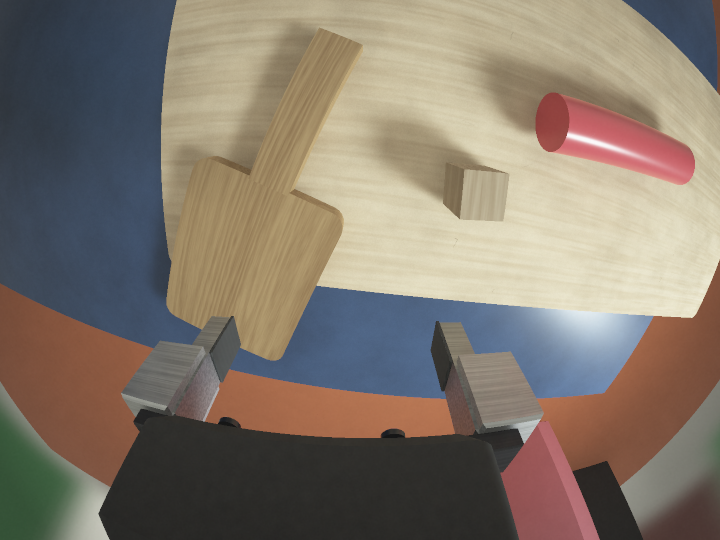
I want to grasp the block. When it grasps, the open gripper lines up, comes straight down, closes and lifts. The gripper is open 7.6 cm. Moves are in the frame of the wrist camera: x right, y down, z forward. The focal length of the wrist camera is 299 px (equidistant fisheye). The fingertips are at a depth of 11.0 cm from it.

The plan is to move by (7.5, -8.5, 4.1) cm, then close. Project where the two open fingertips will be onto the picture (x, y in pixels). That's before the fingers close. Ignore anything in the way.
(410, 156) and (533, 169)

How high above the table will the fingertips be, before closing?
1.7 cm

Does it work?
Yes.

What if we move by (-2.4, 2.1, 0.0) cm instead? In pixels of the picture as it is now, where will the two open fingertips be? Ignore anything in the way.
(192, 373) and (370, 388)

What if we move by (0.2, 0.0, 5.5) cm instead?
(279, 312) and (413, 314)

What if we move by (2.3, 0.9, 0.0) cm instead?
(293, 356) and (485, 355)
